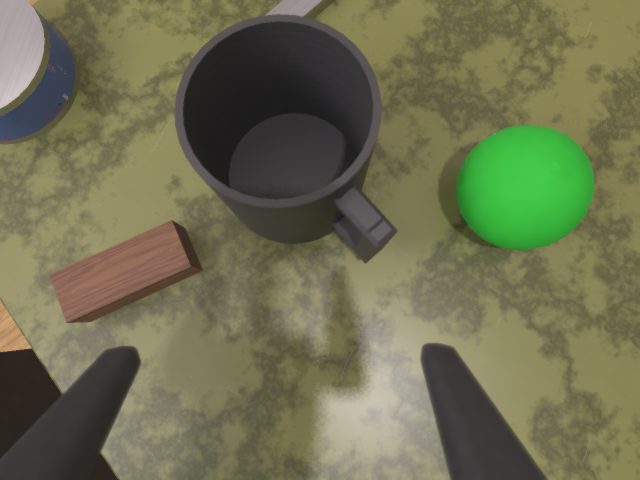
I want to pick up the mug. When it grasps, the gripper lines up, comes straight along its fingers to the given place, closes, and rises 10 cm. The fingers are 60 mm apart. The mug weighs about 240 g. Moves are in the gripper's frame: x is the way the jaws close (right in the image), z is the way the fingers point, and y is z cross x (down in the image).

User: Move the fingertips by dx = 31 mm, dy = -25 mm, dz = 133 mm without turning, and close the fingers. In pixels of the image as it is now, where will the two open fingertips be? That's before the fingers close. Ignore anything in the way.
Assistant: [304, 99] and [436, 96]

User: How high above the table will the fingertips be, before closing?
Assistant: 72 mm

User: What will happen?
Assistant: It's held firmly, and lifts cleanly.
